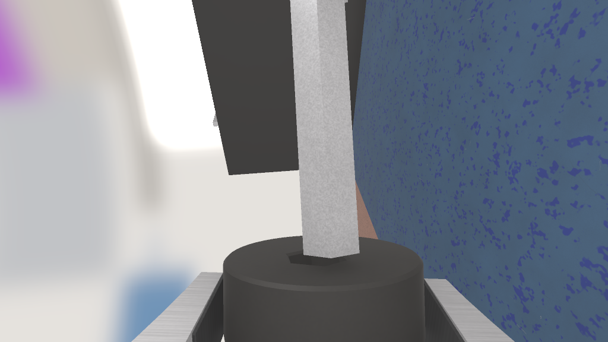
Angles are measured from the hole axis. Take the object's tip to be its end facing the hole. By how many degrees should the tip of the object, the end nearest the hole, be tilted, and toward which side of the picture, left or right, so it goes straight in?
2° to the left

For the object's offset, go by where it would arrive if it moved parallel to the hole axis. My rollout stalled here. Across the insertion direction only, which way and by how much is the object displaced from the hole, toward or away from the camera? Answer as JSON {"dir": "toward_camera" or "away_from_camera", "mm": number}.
{"dir": "toward_camera", "mm": 9.3}

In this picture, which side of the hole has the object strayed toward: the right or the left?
It has strayed toward the right.

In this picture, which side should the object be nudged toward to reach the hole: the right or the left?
It should be nudged toward the left.
